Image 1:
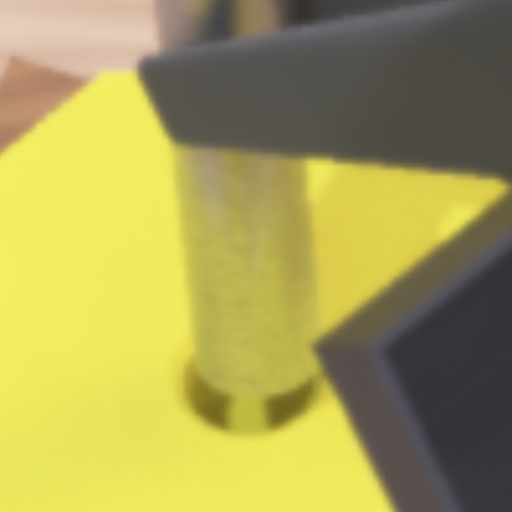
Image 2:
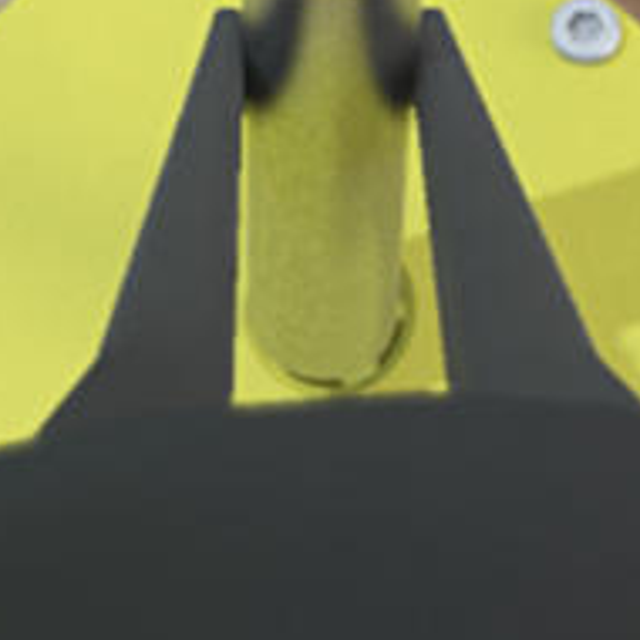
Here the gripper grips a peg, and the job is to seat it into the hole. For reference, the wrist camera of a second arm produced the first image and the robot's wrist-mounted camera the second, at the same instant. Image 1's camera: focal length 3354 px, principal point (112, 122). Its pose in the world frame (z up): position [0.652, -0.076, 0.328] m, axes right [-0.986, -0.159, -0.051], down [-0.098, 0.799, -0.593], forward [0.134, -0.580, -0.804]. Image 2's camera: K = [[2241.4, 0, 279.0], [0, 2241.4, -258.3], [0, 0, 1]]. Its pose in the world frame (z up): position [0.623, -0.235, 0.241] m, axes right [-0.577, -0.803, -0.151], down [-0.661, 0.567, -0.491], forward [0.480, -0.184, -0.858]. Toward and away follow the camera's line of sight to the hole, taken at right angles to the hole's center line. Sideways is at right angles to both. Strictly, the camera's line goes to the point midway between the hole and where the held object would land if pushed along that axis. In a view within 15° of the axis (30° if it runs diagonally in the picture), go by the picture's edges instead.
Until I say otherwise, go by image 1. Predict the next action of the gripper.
Tilt the peg's top 3 degrees to the right and 15 degrees nearer to the camera, pivoting on its lower end. Move the peg 1 mm to the left and 1 mm further from the camera. Then push it straight in.
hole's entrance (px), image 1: (247, 372)
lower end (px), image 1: (258, 352)
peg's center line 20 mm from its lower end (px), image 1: (242, 192)
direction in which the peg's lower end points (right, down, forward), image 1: [0.10, 0.78, 0.62]
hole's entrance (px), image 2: (329, 309)
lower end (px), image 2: (322, 310)
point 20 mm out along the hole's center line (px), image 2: (296, 239)
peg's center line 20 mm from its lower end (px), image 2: (326, 183)
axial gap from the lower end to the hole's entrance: 5 mm
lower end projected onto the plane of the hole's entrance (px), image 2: (330, 326)
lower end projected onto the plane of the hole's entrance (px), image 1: (259, 381)
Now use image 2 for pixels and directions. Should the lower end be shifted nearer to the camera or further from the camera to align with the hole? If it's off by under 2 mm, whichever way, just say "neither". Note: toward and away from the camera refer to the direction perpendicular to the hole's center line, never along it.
neither
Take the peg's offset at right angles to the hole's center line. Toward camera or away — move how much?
1 mm away from the camera.
